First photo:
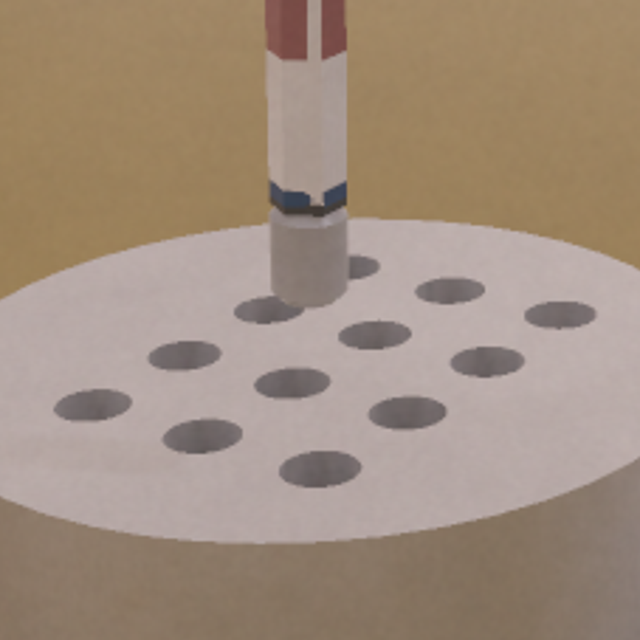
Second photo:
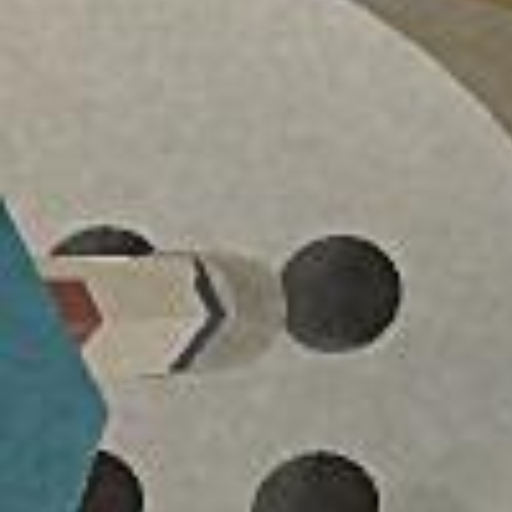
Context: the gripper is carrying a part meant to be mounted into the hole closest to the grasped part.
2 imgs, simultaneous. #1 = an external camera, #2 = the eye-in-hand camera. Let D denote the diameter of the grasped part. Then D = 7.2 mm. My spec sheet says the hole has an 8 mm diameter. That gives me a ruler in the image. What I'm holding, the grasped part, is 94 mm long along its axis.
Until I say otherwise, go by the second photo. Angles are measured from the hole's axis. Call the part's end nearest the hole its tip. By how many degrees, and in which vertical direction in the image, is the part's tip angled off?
3° down
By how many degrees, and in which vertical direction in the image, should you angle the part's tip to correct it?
3° up
